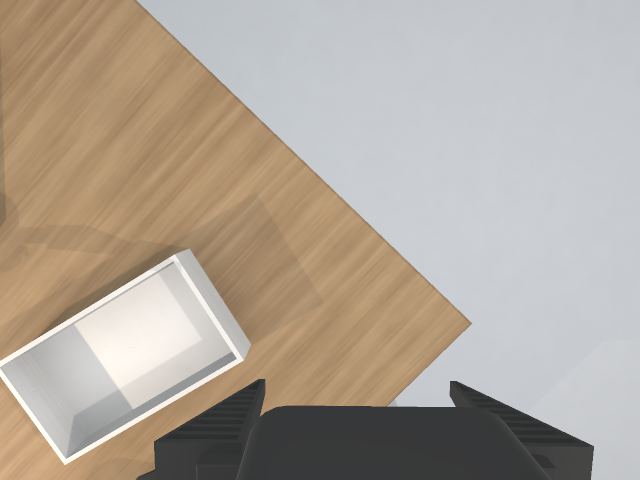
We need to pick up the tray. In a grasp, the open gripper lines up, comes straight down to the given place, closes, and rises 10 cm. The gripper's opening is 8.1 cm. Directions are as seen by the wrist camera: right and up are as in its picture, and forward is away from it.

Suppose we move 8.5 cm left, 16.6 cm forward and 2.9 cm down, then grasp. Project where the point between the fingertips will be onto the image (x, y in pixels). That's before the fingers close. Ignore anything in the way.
(241, 348)

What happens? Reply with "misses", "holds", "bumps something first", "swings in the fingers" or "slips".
holds

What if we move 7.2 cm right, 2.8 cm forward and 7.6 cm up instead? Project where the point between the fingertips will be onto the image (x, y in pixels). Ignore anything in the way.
(493, 218)

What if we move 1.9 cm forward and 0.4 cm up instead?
(354, 364)
